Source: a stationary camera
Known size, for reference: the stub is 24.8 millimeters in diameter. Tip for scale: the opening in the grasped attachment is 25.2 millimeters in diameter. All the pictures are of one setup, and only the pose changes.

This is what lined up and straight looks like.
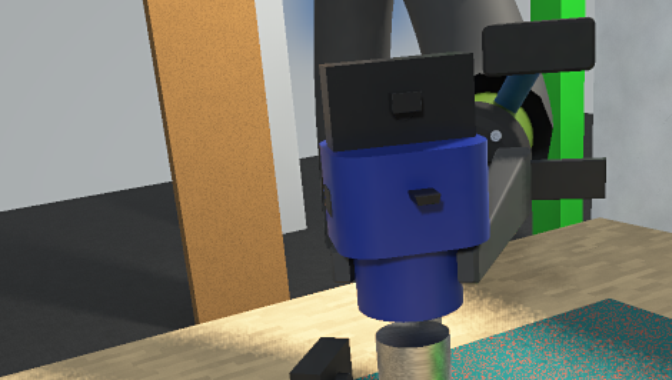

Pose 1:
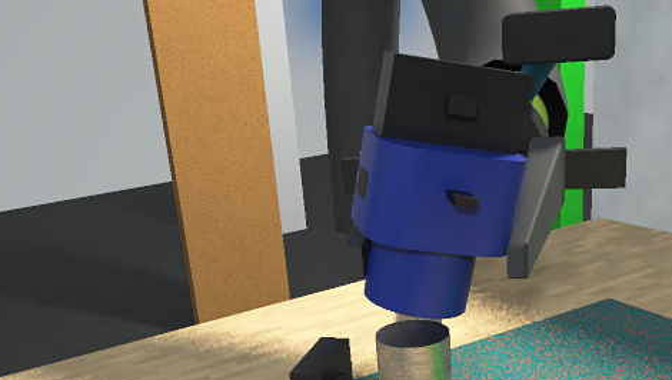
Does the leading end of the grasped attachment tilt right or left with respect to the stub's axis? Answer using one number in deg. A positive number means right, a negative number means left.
-13
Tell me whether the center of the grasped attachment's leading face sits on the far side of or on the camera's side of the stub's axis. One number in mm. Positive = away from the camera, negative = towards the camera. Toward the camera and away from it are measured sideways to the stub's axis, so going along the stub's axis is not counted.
+5.6
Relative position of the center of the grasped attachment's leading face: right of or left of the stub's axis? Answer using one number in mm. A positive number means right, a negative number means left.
+1.3

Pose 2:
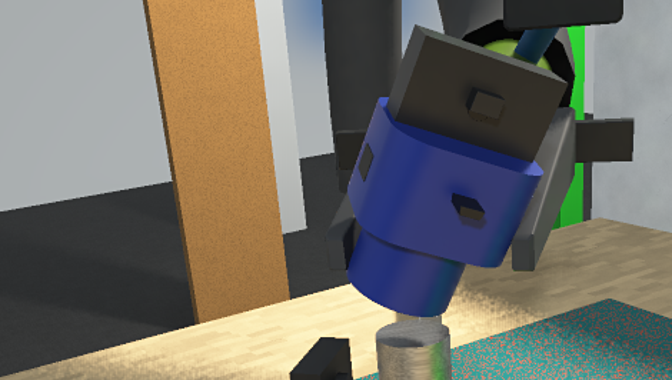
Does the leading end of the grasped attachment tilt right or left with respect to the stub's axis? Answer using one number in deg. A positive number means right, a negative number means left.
-24
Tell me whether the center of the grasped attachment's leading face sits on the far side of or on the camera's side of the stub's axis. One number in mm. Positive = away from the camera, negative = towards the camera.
-3.8
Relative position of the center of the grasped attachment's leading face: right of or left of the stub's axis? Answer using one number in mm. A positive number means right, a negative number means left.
-4.0

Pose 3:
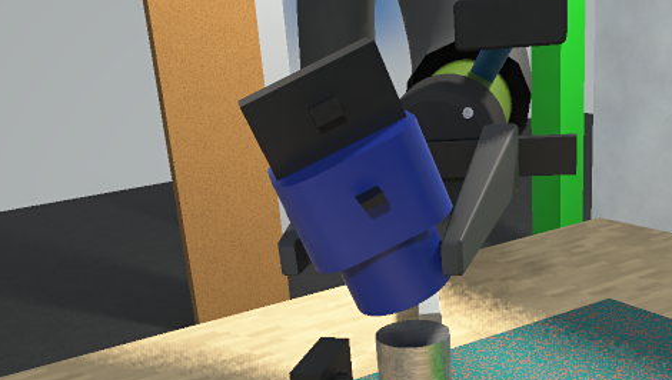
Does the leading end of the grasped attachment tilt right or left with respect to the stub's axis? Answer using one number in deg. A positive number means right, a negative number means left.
+19
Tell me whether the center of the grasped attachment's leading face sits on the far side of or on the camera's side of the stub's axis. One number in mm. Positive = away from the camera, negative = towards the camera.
+7.0
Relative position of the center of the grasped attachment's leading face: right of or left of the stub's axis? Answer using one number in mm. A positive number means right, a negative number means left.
-1.5

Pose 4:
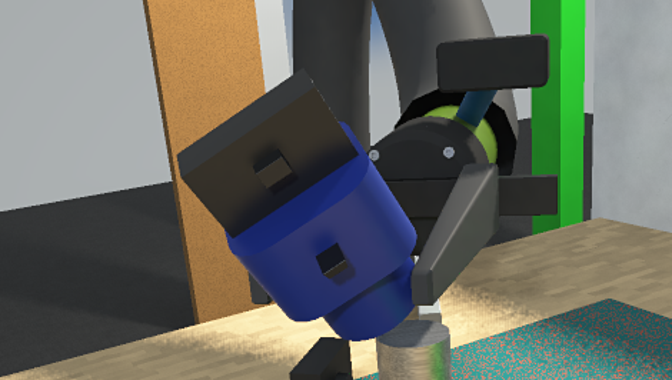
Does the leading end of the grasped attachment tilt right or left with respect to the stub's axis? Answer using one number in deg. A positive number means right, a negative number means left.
+24
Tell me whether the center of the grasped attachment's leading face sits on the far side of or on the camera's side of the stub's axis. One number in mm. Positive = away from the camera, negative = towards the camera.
+3.1
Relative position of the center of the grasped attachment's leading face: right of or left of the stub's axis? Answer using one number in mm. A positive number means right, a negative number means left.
-11.3

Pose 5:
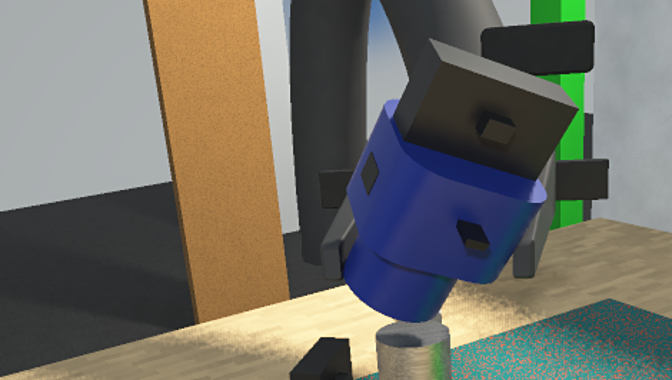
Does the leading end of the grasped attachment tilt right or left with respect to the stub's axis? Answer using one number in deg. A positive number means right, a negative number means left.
-27
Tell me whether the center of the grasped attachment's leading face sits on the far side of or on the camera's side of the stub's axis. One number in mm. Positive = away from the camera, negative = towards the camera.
0.0
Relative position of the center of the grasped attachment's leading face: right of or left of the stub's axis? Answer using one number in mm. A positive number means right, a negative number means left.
-5.8

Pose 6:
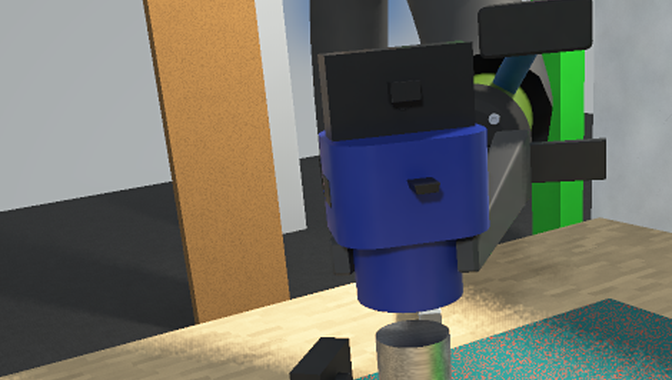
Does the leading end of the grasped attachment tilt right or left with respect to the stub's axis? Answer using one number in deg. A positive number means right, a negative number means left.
0
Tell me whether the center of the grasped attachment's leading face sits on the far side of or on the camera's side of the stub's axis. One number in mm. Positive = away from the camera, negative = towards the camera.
0.0
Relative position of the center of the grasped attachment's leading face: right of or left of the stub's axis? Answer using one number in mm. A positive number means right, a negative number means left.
0.0

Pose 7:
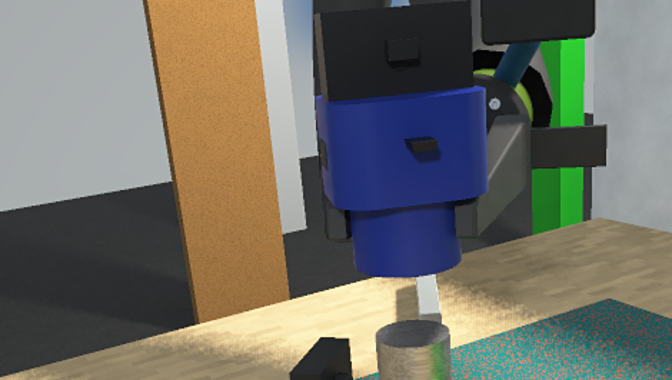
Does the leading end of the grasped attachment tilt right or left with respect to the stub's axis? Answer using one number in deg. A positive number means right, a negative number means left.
0
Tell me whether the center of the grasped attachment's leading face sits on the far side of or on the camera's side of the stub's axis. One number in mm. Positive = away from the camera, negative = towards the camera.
0.0
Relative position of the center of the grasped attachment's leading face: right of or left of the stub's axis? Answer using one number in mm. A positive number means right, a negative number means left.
0.0
